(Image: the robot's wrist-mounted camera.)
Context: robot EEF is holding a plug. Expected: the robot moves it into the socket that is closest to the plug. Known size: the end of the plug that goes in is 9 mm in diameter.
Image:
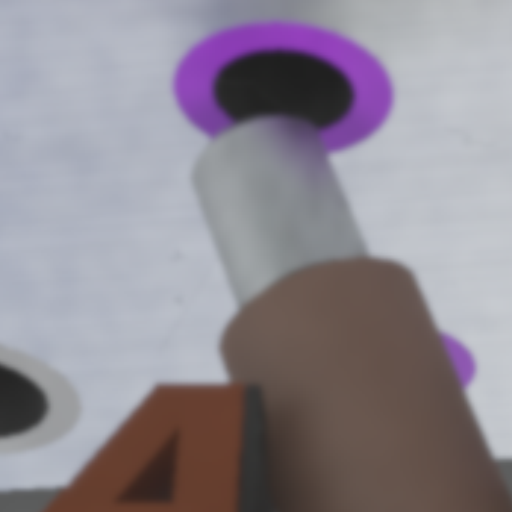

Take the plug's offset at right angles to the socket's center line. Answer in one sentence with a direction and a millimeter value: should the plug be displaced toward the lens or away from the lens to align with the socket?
It should be displaced 2.8 mm toward the lens.
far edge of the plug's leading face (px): [248, 172]
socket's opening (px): [283, 93]
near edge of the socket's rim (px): [287, 47]
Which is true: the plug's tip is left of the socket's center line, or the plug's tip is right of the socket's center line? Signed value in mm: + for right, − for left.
-1.9
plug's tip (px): [250, 144]
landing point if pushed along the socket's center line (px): [252, 116]
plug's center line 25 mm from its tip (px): [380, 471]
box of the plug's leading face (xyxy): [204, 114, 295, 174]
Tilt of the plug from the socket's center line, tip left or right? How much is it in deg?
left, 21.9°
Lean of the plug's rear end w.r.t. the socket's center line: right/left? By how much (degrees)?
right, 21.9°
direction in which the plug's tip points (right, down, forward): [-0.35, -0.78, 0.52]
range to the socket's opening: 12.9 cm
